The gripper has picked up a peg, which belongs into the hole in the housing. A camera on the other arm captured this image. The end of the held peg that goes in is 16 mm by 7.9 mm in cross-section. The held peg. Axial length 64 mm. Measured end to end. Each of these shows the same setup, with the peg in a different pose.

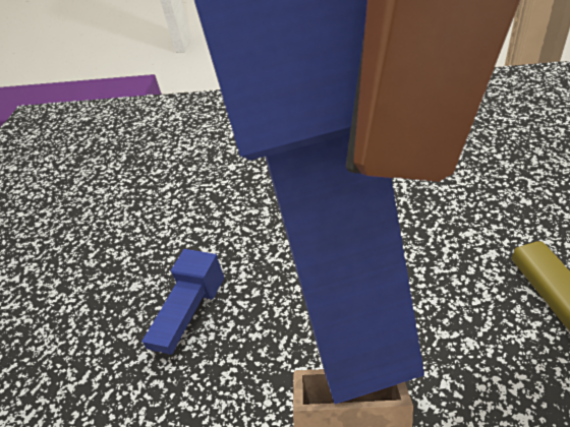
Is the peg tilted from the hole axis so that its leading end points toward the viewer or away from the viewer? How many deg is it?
away, 6.5°
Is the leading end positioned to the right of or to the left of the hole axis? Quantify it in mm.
right, 4.1 mm
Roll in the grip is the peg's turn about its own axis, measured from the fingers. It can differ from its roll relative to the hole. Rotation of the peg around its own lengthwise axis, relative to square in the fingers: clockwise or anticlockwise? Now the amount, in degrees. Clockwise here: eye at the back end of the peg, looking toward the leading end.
clockwise, 11.3°
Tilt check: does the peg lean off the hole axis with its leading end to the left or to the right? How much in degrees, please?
right, 10.5°
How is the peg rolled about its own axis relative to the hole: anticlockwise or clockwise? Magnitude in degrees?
anticlockwise, 8.6°
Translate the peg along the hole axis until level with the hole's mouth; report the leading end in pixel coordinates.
(373, 387)
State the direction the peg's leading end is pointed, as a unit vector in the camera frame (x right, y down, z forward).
[0.22, 0.89, 0.40]

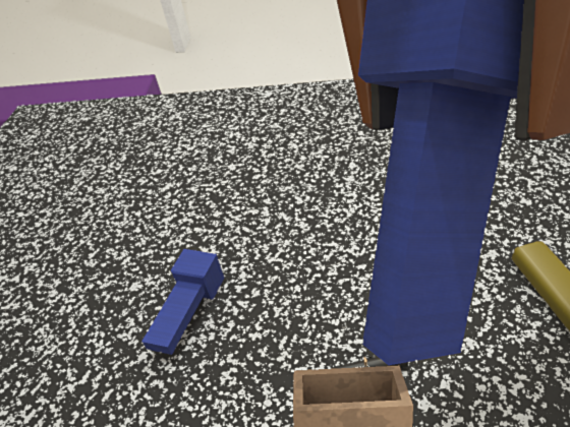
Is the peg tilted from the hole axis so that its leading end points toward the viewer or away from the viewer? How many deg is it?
toward, 5.9°
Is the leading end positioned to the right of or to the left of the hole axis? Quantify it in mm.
right, 10.9 mm
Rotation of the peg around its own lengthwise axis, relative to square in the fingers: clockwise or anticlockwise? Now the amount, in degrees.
clockwise, 11.6°
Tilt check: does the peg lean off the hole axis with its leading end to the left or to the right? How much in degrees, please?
left, 7.2°
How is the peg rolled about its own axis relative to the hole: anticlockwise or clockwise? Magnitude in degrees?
anticlockwise, 25.6°
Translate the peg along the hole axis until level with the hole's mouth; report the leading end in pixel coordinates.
(410, 377)
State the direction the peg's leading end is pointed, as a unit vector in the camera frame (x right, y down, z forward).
[-0.11, 0.97, 0.24]

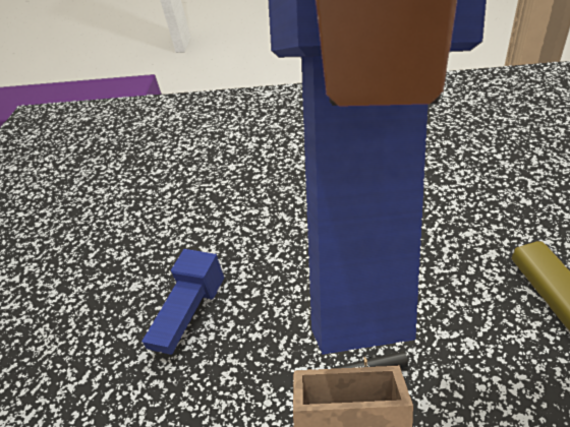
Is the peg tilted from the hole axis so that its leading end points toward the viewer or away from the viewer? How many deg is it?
away, 2.4°
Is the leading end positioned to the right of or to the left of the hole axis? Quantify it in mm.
right, 2.2 mm
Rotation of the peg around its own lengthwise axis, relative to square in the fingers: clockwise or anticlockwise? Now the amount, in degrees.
anticlockwise, 20.1°
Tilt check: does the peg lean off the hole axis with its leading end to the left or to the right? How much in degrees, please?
left, 0.2°
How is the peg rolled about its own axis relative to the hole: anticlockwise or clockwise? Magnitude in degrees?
anticlockwise, 10.9°
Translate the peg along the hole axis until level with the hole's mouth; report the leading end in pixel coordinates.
(362, 387)
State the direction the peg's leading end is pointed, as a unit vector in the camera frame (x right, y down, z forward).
[0.03, 0.93, 0.36]

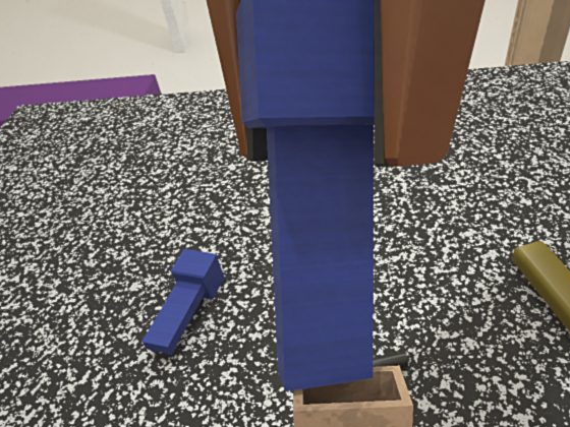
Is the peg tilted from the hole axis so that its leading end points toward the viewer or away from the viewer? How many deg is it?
toward, 5.8°
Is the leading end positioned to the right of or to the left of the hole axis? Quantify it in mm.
left, 4.5 mm
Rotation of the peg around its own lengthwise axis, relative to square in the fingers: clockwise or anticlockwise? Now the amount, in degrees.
clockwise, 28.5°
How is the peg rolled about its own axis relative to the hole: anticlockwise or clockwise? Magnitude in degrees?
anticlockwise, 12.6°
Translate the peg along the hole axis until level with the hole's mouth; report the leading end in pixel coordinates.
(324, 377)
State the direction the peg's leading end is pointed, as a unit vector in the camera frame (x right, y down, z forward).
[0.02, 0.97, 0.22]

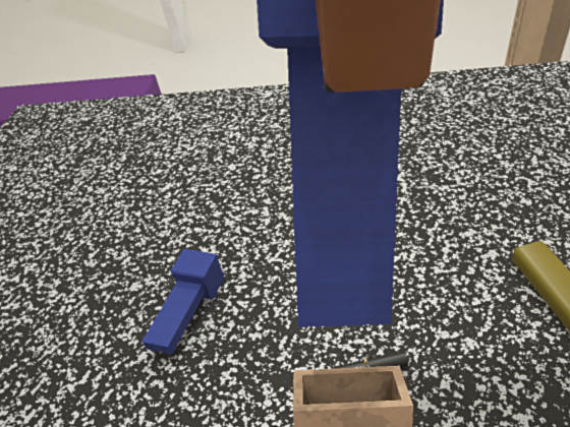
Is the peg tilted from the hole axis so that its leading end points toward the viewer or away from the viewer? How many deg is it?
away, 2.6°
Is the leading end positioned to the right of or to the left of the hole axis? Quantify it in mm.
left, 1.1 mm
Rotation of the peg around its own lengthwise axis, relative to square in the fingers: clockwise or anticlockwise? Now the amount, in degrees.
0.0°
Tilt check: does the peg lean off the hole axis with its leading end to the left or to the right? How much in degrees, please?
left, 0.7°
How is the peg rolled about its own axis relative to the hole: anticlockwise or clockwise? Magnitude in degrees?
0.0°
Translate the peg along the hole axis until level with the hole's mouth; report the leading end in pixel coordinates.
(343, 372)
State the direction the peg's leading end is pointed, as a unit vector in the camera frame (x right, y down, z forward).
[0.02, 0.93, 0.37]

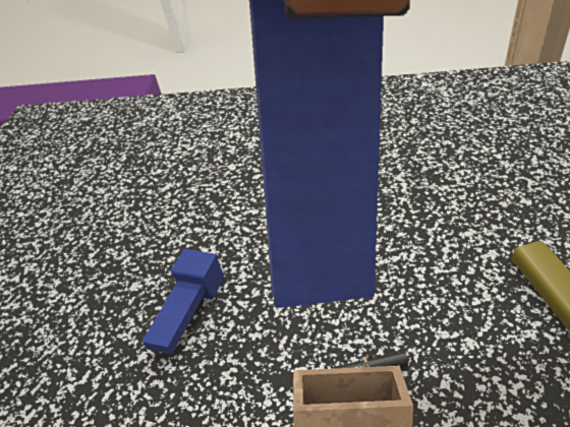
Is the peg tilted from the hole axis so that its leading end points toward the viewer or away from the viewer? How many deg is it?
away, 7.2°
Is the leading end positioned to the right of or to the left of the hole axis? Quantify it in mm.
left, 4.6 mm
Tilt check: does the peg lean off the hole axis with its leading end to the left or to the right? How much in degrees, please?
left, 0.5°
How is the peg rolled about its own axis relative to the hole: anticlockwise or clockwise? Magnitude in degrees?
anticlockwise, 8.0°
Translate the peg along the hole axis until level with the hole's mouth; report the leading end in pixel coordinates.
(324, 387)
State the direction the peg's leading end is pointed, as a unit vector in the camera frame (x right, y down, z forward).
[0.02, 0.90, 0.44]

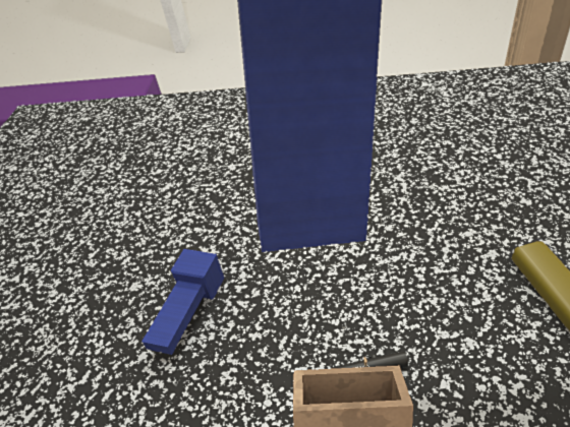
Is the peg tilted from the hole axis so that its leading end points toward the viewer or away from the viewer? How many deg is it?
away, 16.1°
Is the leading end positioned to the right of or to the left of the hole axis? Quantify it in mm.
left, 6.0 mm
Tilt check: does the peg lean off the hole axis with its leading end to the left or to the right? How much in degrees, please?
left, 1.6°
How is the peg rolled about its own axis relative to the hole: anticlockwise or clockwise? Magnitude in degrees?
anticlockwise, 8.2°
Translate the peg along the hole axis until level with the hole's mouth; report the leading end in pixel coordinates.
(316, 389)
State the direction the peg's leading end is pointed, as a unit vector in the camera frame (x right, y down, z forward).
[0.00, 0.82, 0.57]

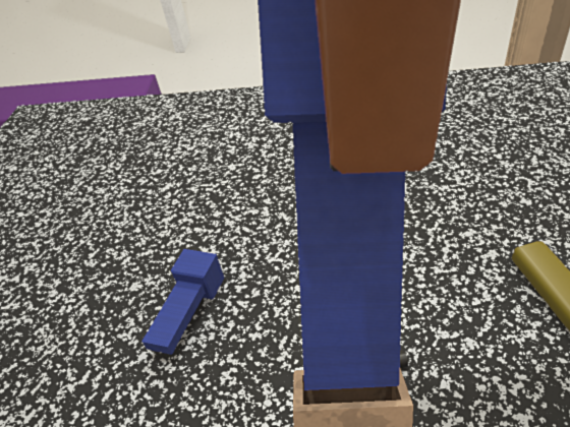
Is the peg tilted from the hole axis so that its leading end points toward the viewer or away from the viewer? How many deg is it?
0.0°
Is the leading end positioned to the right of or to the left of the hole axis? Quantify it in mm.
0.0 mm
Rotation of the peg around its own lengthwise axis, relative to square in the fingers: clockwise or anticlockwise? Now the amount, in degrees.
0.0°
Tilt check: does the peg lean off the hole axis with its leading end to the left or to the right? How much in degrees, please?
0.0°
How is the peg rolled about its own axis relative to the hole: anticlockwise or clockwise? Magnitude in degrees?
0.0°
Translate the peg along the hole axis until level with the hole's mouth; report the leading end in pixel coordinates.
(349, 386)
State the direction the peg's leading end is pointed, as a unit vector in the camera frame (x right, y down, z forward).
[0.03, 0.95, 0.32]
